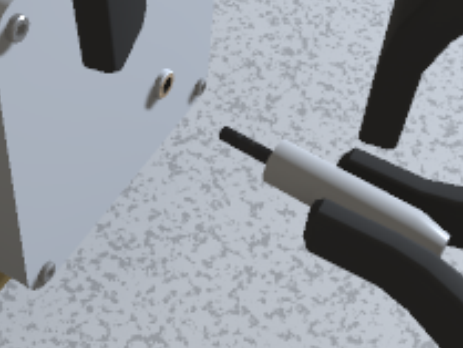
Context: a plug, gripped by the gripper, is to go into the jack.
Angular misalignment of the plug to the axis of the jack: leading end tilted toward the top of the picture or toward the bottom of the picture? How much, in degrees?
Up, 3 degrees
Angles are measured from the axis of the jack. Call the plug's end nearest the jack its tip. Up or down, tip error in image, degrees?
Up 3°
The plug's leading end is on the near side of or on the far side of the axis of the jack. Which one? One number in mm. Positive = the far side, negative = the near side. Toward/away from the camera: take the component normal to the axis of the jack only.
-3.5
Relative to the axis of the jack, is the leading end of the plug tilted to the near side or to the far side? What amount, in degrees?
Far side, 3 degrees
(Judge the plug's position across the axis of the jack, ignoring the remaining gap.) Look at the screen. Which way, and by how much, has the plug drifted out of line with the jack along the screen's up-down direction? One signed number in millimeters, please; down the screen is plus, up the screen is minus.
+4.4 mm
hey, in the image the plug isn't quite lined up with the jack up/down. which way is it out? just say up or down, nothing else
down
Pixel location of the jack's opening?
(166, 85)
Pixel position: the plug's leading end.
(221, 131)
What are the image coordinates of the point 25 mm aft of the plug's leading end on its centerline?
(318, 184)
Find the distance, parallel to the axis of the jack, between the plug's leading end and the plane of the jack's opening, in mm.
17.9 mm
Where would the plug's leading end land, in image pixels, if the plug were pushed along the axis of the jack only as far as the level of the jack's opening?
(154, 100)
